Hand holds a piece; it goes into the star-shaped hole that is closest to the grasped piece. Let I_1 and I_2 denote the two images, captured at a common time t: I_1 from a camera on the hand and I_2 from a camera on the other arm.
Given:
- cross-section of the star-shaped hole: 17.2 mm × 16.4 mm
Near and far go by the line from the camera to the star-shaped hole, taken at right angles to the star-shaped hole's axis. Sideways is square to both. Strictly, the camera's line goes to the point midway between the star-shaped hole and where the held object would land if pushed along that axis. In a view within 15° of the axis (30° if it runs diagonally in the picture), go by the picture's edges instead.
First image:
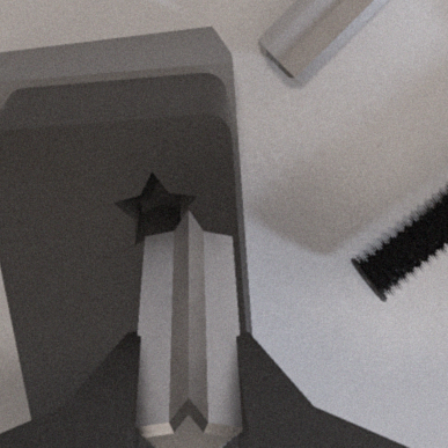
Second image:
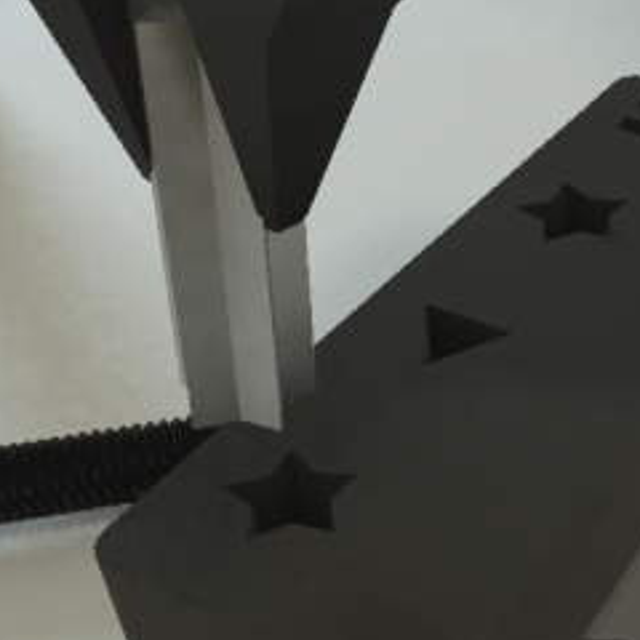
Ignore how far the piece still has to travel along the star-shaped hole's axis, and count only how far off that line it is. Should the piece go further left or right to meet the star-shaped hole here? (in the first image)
left
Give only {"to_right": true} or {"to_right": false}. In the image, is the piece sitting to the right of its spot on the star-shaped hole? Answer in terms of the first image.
{"to_right": true}
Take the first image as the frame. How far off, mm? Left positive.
-6.6 mm
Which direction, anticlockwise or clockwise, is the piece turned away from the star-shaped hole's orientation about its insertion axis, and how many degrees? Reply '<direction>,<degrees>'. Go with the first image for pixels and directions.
clockwise,5
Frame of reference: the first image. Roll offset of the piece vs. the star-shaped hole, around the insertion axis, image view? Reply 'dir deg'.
cw 5
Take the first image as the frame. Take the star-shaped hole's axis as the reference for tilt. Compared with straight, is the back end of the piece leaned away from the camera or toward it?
Away from the camera
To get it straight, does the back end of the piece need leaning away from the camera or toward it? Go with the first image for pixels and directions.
Toward the camera
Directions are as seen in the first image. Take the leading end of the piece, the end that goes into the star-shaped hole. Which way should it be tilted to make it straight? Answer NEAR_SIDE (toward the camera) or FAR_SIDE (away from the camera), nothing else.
FAR_SIDE
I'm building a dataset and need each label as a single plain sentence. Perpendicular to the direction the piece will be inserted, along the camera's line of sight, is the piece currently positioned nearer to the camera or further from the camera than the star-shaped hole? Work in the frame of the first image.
It is positioned further from the camera.
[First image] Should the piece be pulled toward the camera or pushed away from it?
pulled
